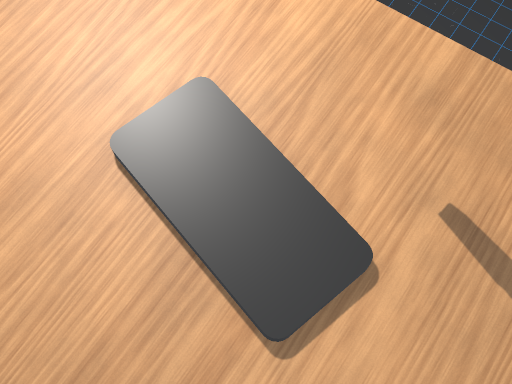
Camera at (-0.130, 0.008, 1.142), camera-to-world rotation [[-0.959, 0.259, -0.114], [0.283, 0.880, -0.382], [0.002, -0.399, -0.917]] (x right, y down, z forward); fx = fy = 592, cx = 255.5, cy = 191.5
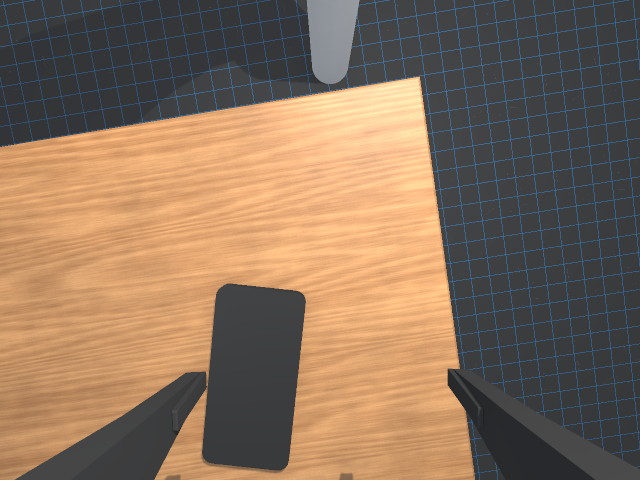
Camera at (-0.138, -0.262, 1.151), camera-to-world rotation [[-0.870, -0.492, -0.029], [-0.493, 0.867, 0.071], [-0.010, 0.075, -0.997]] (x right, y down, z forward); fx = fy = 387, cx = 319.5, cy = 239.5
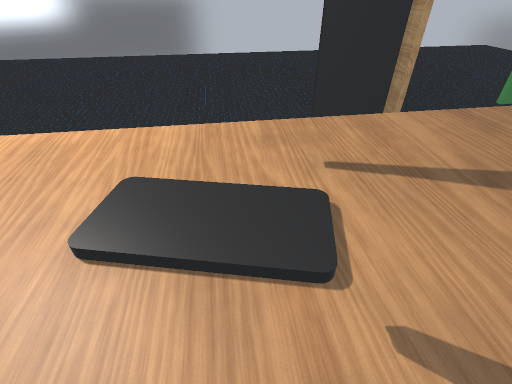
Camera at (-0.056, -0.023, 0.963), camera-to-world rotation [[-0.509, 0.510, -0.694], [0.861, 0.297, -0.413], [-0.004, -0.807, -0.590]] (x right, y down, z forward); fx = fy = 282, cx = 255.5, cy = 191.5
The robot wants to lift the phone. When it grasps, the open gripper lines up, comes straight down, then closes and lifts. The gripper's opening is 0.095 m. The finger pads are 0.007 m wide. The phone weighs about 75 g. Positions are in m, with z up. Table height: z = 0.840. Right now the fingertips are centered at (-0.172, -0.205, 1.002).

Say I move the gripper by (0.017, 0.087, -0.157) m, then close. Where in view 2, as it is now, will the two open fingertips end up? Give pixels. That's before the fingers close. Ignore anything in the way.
(196, 374) and (312, 373)

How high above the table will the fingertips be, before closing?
0.005 m

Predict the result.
It's held firmly, and lifts cleanly.
